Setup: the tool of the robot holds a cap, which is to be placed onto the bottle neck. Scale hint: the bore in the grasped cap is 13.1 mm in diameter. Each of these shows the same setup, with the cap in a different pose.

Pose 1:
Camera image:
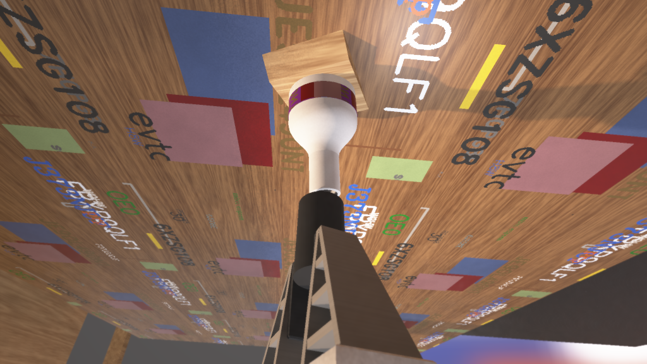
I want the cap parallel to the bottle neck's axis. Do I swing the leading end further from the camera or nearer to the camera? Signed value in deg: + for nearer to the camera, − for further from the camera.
+20
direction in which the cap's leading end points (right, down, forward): [0.01, -0.71, 0.70]

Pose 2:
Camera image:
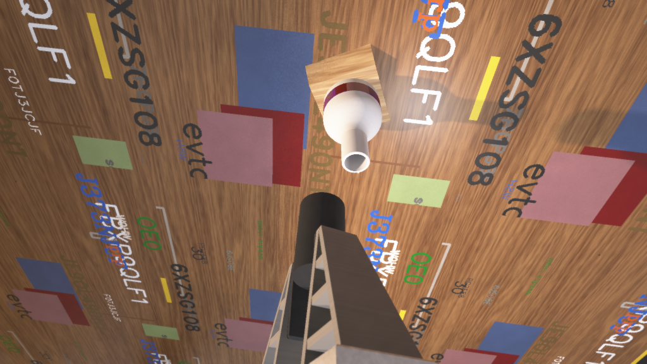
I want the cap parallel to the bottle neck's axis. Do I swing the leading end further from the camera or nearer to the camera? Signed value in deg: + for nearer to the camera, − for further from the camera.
+2
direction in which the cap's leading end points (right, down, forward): [0.04, -0.68, 0.73]

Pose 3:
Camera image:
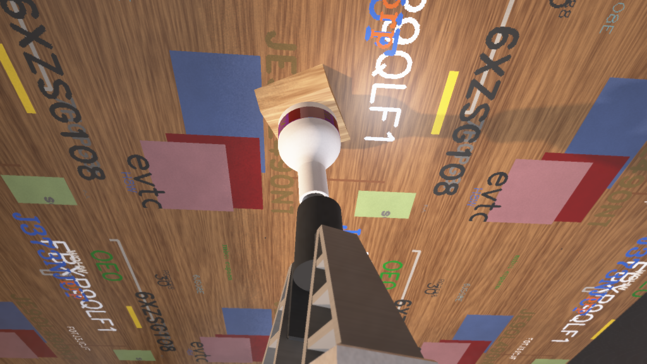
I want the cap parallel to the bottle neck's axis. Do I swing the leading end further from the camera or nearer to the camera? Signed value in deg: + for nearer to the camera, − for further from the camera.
+12
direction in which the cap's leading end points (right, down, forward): [-0.01, -0.60, 0.80]

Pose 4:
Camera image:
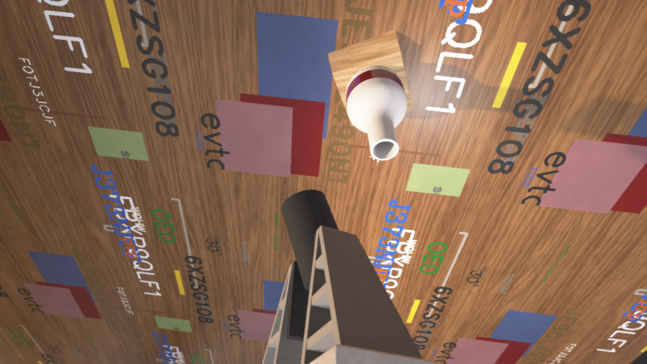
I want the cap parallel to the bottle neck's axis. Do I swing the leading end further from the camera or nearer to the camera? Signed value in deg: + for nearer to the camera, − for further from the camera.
-10
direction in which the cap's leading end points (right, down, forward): [-0.31, -0.77, 0.56]

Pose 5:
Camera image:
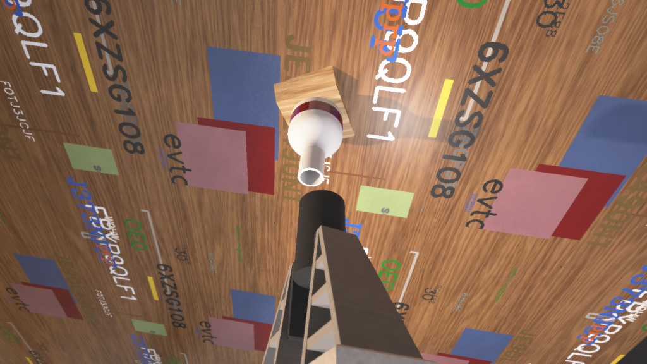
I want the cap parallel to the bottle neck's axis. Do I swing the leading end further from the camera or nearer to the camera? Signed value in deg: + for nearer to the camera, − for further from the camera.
-3
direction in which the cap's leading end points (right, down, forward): [0.03, -0.74, 0.67]

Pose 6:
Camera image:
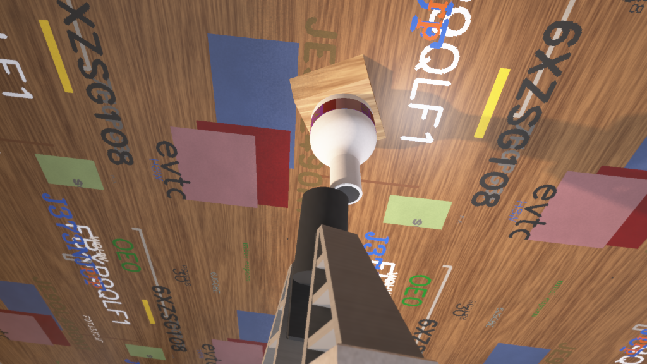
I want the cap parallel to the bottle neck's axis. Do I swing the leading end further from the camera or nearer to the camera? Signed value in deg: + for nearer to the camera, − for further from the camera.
-10
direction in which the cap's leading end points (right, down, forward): [0.08, -0.83, 0.56]

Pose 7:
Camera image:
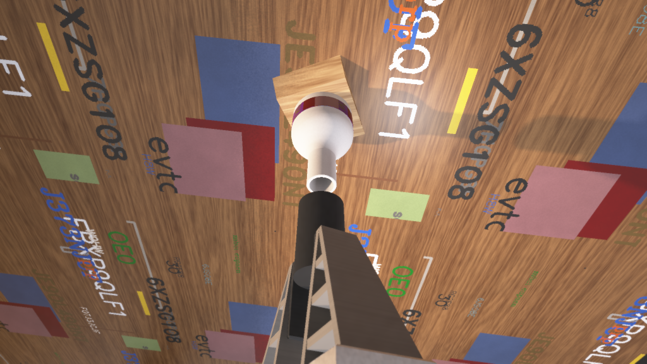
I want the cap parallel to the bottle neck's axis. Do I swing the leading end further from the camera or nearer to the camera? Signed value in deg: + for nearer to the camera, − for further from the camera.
0
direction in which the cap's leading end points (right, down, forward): [0.01, -0.71, 0.70]

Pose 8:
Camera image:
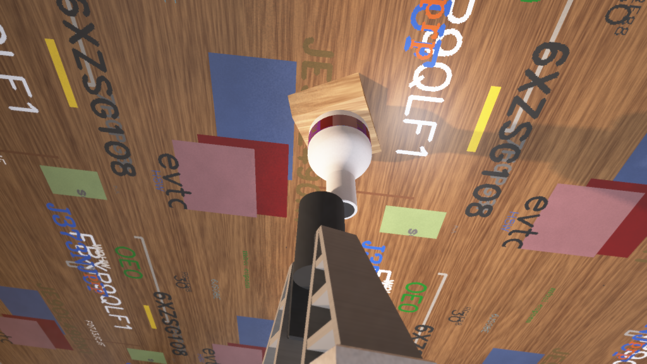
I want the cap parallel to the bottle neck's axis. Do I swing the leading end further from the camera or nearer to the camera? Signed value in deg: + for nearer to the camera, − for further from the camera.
0
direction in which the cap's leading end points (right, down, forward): [0.02, -0.71, 0.70]
